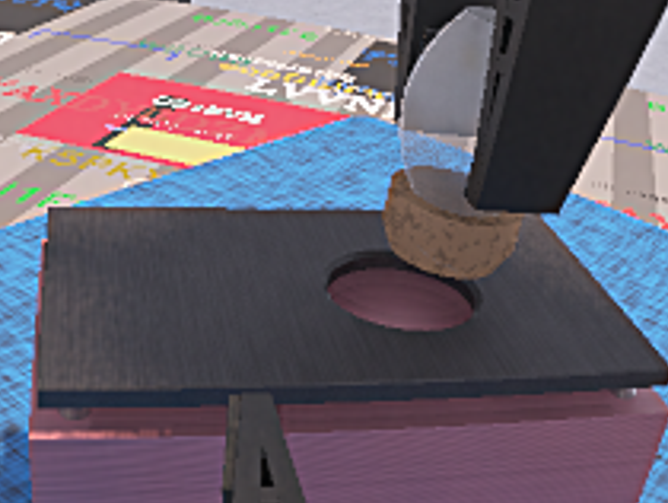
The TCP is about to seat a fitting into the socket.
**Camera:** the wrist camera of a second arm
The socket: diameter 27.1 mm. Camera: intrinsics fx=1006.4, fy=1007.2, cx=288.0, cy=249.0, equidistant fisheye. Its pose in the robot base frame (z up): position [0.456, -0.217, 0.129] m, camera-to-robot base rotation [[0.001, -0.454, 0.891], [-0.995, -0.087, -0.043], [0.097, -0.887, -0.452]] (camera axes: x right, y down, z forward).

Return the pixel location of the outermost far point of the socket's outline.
[409, 254]

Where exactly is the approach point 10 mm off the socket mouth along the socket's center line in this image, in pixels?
[411, 237]

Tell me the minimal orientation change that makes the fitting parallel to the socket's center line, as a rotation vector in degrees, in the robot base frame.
[-5, 0, 0]

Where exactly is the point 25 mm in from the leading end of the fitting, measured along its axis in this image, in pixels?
[477, 120]

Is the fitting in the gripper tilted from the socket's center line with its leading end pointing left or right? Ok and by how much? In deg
left, 5 deg

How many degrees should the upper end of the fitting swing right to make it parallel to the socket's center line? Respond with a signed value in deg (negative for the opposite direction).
-5

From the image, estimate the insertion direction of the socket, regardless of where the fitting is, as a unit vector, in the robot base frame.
[0.00, 0.00, -1.00]

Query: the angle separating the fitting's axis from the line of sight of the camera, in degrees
66 deg

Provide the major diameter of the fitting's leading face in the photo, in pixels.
111 px

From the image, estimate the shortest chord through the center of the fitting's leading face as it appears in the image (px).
46 px

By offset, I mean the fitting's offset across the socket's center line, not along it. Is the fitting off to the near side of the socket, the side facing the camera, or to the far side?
far

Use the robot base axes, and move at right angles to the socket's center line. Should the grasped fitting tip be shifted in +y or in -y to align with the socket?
+y

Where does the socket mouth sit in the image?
[402, 287]

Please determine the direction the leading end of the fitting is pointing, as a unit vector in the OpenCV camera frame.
[-0.18, 0.88, 0.44]

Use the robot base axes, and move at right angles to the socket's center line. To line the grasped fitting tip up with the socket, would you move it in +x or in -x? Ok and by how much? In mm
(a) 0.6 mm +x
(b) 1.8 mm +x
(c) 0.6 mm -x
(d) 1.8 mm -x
d

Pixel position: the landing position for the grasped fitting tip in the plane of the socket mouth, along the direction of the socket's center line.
[436, 285]

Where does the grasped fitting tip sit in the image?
[442, 250]
